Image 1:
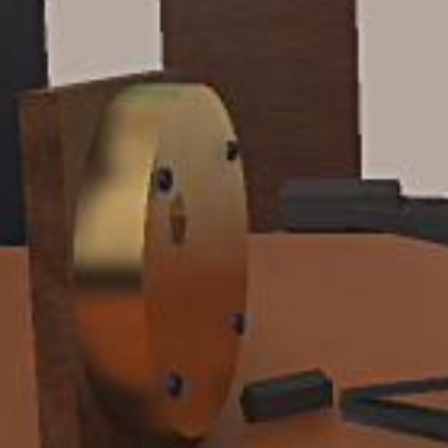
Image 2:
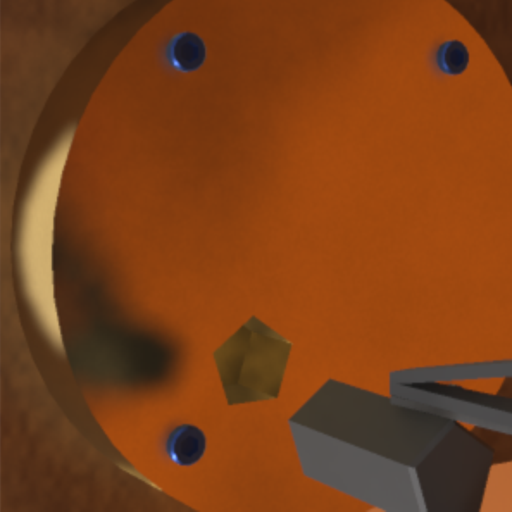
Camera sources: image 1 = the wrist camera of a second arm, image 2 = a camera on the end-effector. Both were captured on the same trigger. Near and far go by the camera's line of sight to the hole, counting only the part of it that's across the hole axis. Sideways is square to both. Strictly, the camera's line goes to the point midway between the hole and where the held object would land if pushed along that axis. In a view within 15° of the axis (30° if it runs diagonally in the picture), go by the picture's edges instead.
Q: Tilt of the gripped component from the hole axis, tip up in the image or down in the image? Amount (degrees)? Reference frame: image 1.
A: 0.0°
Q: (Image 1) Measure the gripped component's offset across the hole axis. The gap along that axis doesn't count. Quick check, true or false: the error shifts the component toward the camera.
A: True
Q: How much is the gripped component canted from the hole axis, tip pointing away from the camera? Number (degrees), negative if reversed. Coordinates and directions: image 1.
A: 0.0
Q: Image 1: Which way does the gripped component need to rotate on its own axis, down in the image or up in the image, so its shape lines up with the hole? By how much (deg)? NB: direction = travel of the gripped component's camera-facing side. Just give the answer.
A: 0.0°
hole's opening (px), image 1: (178, 220)
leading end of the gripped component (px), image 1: (282, 207)
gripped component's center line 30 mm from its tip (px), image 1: (398, 207)
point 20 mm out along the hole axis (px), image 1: (251, 221)
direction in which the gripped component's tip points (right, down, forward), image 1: [-0.98, 0.01, 0.21]
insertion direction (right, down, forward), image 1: [-0.98, 0.01, 0.21]
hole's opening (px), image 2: (253, 363)
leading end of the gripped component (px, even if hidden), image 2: (327, 428)
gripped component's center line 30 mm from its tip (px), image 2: (454, 476)
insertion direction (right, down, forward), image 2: [-0.56, 0.00, 0.83]
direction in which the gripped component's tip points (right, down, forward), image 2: [-0.56, 0.00, 0.83]
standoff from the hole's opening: 29.4 mm
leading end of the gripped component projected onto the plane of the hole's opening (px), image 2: (230, 391)
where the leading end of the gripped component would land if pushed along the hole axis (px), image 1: (172, 207)
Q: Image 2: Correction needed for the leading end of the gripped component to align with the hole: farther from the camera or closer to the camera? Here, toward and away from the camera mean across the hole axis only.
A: farther
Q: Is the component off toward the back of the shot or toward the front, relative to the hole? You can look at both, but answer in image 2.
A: Toward the front
